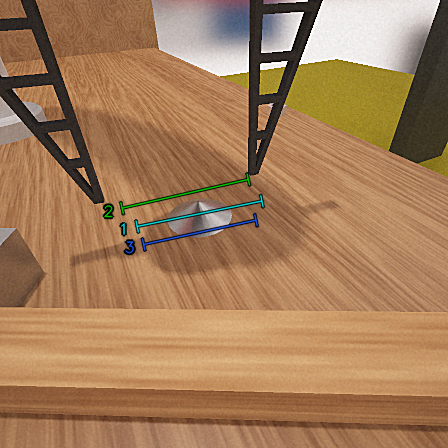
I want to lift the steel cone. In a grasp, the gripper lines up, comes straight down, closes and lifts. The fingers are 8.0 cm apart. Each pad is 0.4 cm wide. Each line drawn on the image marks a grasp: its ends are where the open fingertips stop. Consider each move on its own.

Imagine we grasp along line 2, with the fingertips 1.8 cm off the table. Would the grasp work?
No.

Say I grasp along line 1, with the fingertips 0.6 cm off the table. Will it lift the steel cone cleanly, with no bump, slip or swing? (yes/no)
no
